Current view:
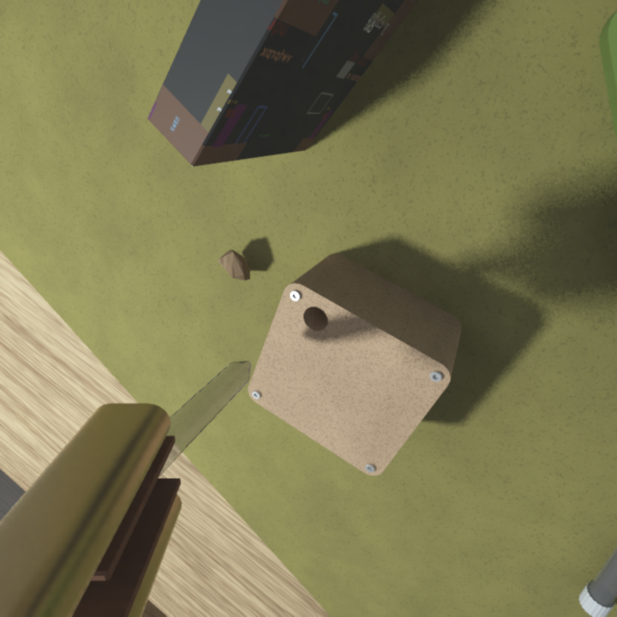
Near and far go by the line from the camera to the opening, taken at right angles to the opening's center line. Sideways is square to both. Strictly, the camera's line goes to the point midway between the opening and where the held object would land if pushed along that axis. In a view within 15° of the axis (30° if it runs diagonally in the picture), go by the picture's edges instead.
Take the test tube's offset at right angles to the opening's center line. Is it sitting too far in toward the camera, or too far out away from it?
Too far out away from it
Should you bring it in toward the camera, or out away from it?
In toward the camera
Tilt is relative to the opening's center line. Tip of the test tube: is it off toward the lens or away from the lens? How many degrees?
Away from the lens, 7°
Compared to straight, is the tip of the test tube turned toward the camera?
No
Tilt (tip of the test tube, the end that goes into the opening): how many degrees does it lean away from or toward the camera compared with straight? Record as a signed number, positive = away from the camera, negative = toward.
7°
